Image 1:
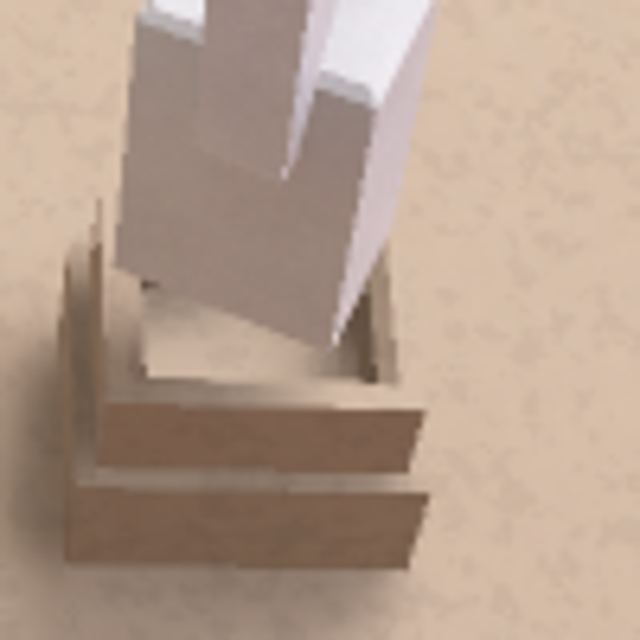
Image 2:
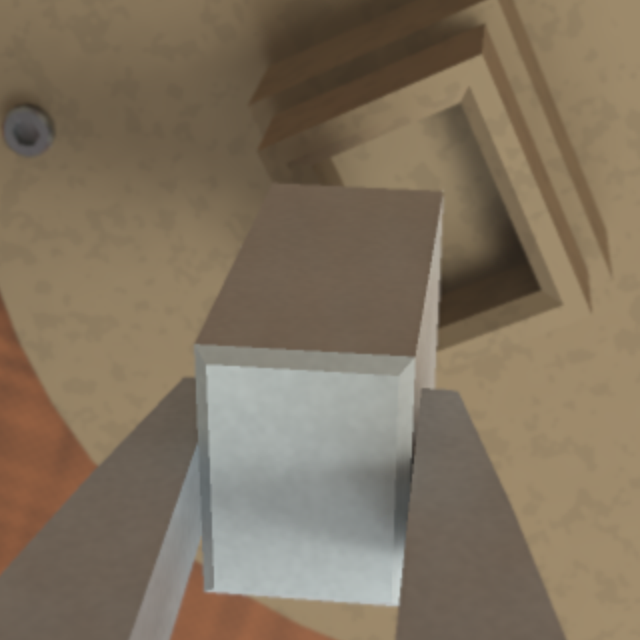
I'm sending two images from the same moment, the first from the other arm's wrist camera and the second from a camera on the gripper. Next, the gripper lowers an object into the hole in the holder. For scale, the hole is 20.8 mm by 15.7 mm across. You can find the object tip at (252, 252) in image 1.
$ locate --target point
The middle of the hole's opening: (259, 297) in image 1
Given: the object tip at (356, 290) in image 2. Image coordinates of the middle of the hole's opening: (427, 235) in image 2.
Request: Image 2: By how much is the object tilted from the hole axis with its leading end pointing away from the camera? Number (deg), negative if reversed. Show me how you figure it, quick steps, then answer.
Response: If it were straight, the object would be seen about 25° from end-on
It's seen about 23° from end-on
Its rear end leans 25 - 23 = 2° nearer to the camera, so its leading end points further from the camera
=> 2
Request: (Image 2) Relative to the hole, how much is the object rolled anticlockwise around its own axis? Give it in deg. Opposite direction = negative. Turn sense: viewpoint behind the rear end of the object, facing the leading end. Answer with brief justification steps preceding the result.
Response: Across its leading end, its midline runs from (285, 286) to (428, 294)
Matched to the hole, that would run from (293, 315) to (422, 264)
So it's rolled about 26° clockwise
=> -26
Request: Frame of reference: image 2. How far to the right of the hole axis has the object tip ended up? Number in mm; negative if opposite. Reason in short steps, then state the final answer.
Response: Leading end at (356, 290), hole at (427, 235)
Gap along the axis ≈ 14.0 mm
Pushed straight in, it lands at (370, 231)
Its miss has a component of 56.1 px to the left
Scale that way ≈ 10.25 px/mm
Offset = 56.1 / 10.25 = 5.5 mm
=> -5.5
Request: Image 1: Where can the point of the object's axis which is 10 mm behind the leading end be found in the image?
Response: (263, 183)
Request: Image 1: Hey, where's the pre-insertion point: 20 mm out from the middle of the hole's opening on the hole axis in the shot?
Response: (286, 165)
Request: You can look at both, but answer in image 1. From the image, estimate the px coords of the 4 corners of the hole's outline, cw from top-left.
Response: (141, 224), (366, 229), (380, 372), (147, 367)
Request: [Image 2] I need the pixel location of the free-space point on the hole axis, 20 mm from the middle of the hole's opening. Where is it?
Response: (413, 323)
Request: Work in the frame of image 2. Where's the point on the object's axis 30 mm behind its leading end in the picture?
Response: (312, 449)
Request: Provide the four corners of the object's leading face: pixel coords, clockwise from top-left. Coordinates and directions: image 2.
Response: (285, 190), (432, 197), (424, 384), (286, 376)
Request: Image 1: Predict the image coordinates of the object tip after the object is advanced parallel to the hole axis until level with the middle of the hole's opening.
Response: (234, 342)
